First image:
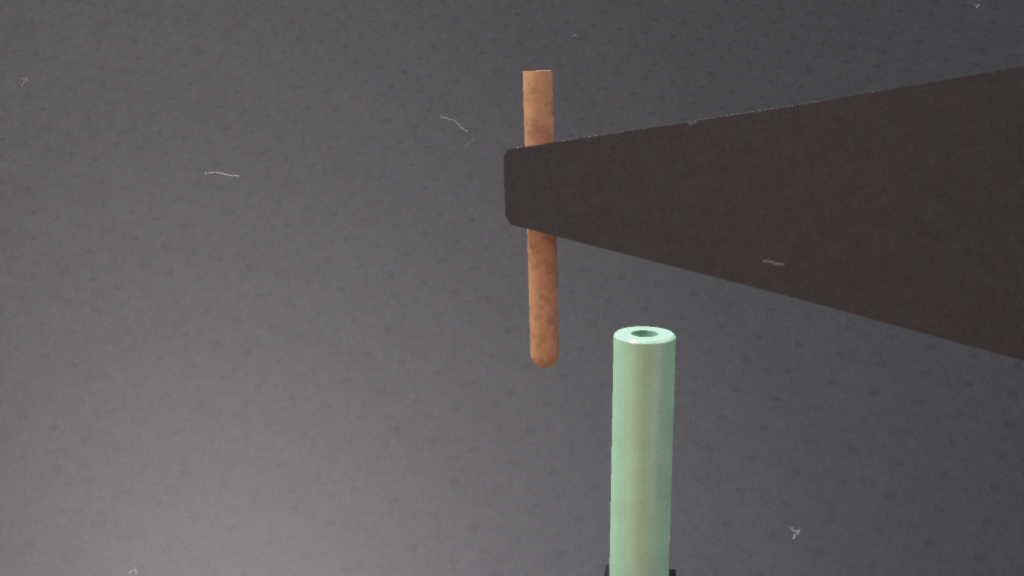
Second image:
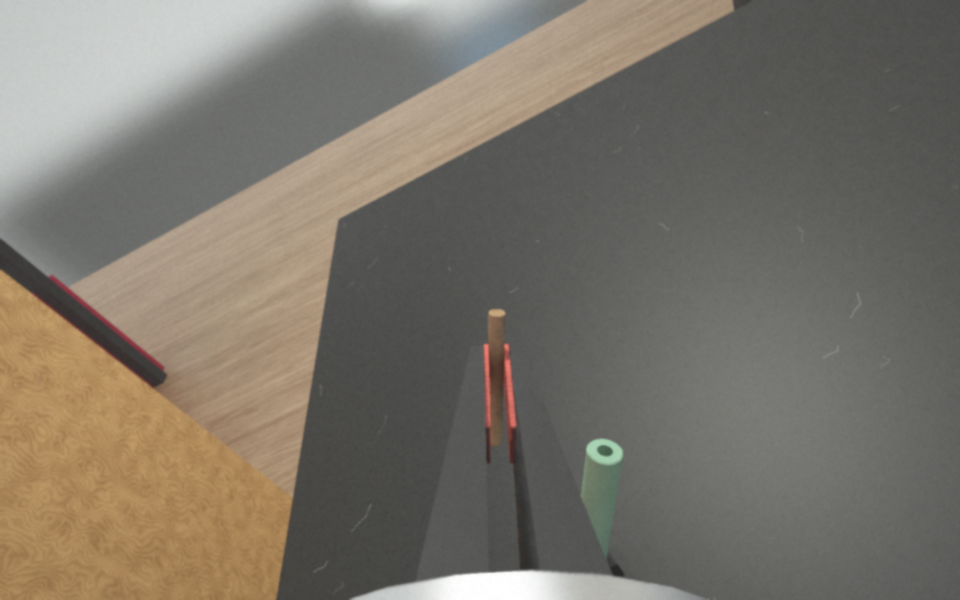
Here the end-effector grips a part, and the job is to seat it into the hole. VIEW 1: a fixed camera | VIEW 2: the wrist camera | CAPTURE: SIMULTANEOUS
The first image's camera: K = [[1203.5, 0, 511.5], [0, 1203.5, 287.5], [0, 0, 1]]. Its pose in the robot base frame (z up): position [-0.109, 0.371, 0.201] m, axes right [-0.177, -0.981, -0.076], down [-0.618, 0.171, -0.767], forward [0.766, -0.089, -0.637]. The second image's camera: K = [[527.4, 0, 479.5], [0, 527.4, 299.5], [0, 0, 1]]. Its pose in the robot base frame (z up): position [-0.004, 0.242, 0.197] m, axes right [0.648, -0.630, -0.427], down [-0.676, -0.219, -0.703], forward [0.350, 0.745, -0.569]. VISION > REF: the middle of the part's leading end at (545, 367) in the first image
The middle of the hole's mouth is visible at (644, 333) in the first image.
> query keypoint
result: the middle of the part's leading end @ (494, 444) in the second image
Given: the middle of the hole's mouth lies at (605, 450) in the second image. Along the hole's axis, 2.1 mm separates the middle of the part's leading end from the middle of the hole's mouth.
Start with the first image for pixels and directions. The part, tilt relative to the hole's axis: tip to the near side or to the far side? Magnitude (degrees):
1 degree to the near side
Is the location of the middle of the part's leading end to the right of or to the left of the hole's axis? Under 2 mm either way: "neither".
Left
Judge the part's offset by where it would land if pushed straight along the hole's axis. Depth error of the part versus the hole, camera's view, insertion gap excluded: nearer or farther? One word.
nearer
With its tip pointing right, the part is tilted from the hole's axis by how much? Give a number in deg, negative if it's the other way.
+2
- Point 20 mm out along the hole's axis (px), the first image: (647, 223)
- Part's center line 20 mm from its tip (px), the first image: (542, 240)
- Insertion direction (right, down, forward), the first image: [0.00, 0.98, 0.22]
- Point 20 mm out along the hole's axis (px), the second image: (612, 399)
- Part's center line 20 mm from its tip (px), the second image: (495, 391)
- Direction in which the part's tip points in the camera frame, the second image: [0.00, 0.90, 0.43]
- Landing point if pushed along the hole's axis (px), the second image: (494, 449)
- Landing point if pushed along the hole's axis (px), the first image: (545, 380)
